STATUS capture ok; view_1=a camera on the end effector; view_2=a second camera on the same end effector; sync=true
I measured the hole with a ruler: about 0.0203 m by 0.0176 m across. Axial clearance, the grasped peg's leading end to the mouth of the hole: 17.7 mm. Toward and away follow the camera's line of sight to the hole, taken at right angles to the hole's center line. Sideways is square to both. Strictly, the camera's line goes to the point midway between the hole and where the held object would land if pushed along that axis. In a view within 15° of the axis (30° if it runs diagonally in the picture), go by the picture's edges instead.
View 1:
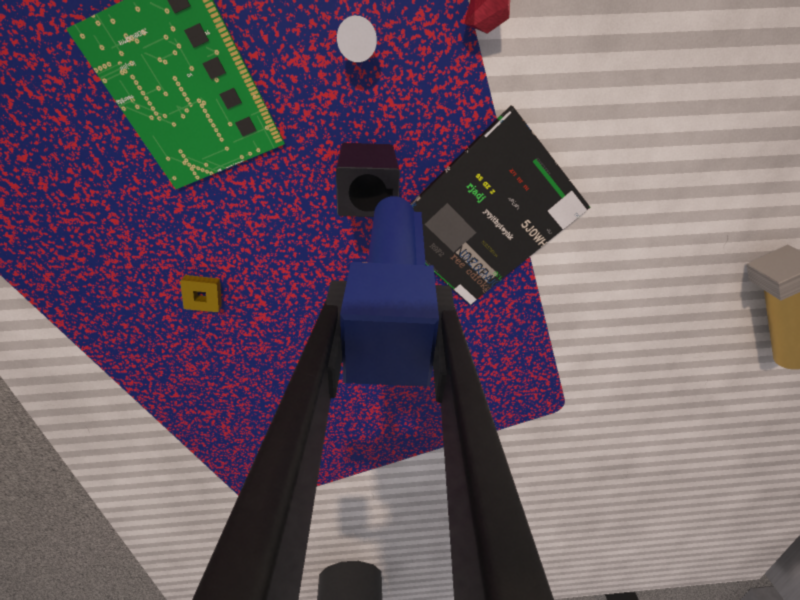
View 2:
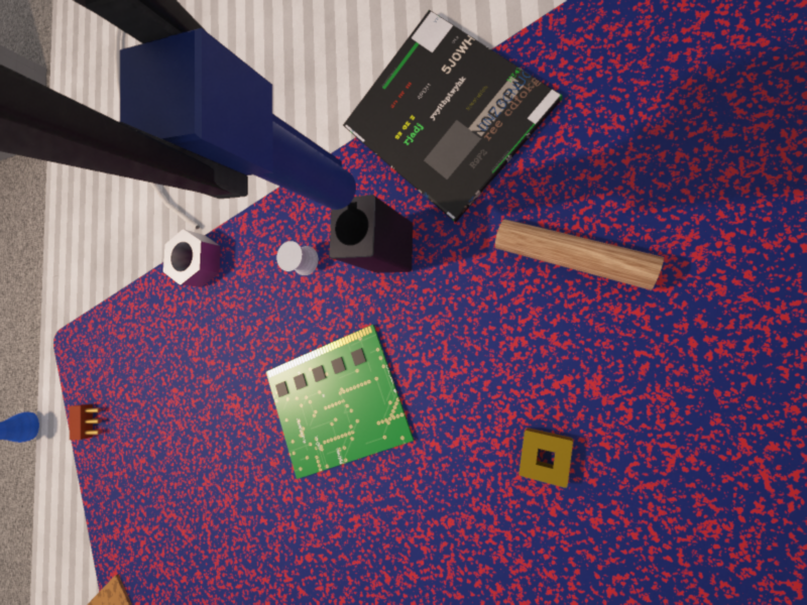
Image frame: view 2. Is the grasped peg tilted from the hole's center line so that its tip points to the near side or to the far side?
Far side
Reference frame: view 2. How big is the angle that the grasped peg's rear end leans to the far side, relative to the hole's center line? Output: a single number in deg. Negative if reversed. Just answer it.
-5
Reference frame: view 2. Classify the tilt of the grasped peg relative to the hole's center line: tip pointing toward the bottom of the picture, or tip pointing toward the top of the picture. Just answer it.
Up
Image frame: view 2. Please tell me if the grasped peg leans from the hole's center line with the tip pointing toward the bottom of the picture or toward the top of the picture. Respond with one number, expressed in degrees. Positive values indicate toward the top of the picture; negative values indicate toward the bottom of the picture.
+2
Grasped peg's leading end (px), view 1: [394, 214]
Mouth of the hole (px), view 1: [367, 193]
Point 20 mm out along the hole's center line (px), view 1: [368, 208]
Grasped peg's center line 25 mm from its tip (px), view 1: [393, 241]
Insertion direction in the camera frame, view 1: [-0.07, -0.54, 0.84]
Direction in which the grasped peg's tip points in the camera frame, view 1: [0.01, -0.58, 0.81]
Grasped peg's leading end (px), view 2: [338, 189]
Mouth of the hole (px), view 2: [351, 226]
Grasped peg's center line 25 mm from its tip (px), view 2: [306, 172]
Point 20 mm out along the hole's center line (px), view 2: [328, 215]
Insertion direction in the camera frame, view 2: [0.37, 0.08, 0.92]
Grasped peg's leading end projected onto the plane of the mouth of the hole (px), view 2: [358, 202]
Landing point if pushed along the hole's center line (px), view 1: [392, 200]
